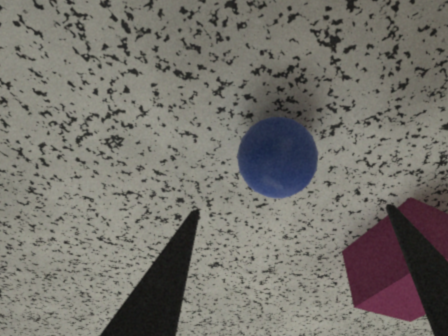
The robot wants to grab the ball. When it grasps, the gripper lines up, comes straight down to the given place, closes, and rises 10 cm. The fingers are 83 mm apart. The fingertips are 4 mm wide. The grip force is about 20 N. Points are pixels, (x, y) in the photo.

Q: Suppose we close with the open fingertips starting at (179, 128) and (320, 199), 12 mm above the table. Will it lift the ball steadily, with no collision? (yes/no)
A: no
